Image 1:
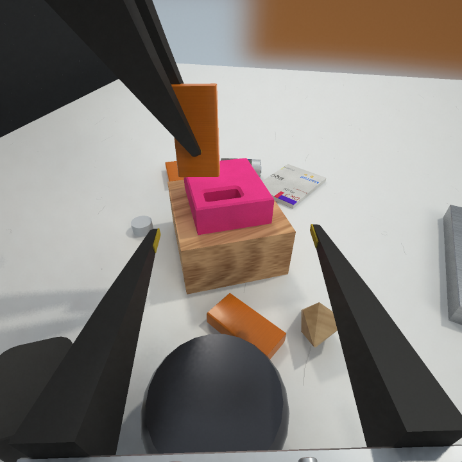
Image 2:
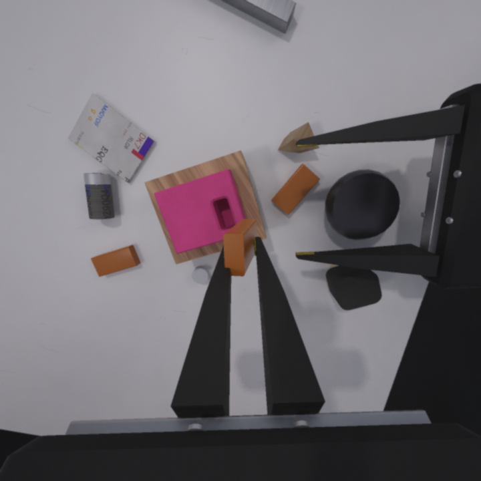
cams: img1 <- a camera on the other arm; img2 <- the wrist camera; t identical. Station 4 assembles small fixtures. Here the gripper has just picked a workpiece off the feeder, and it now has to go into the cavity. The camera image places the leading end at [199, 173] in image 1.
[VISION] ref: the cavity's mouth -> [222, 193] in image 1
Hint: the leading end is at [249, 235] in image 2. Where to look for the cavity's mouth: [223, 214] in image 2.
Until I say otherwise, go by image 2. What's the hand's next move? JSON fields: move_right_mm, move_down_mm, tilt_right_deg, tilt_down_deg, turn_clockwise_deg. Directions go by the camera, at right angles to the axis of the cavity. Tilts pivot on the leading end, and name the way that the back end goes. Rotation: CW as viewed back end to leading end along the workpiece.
{"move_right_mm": -23.5, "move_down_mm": -12.6, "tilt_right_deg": 8, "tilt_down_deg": -2, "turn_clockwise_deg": -16}
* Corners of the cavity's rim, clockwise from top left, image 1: [202, 190], [237, 186], [242, 195], [205, 200]
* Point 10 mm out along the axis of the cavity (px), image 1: [222, 181]
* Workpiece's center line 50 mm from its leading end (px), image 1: [193, 88]
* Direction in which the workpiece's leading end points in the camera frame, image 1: [0.01, 0.86, 0.51]
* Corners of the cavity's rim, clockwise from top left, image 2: [211, 201], [226, 197], [236, 227], [221, 231]
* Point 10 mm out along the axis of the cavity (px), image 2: [222, 216]
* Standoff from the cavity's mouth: 28.9 mm
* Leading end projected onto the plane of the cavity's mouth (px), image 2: [250, 228]
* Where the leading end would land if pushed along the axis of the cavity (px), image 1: [202, 210]
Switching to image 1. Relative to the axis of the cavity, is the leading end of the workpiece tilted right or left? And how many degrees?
Right, 1°
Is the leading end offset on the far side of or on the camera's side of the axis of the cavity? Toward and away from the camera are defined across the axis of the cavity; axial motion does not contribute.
Camera's side
